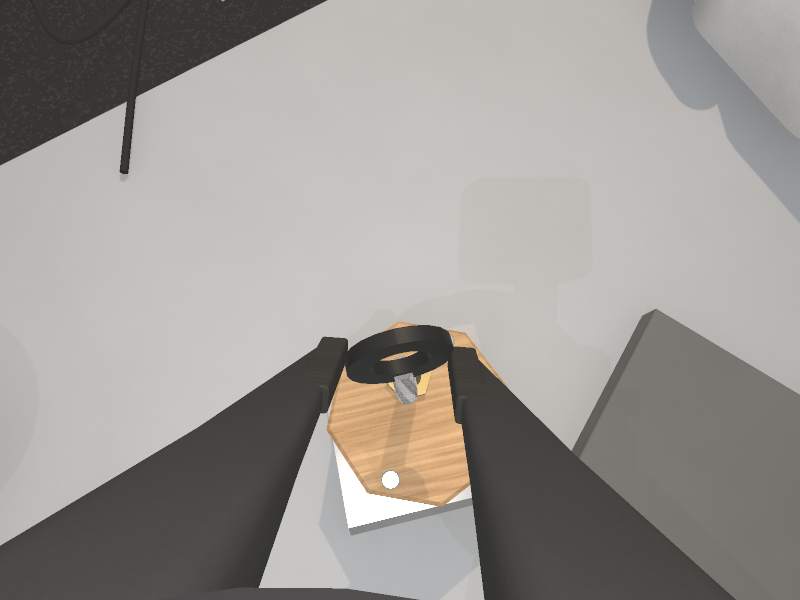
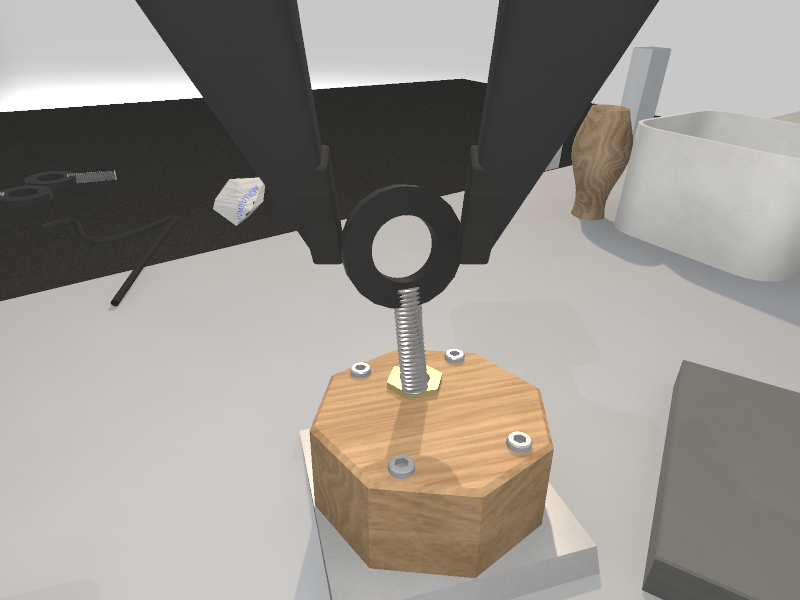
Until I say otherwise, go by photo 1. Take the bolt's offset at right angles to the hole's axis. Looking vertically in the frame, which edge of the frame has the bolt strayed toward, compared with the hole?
The bottom edge
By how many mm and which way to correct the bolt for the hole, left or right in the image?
1 mm right
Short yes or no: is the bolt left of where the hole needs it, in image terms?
Yes
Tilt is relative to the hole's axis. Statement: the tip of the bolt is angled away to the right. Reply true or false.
true
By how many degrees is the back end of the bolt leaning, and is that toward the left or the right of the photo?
5.1°, toward the left.
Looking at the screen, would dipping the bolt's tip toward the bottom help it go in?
No
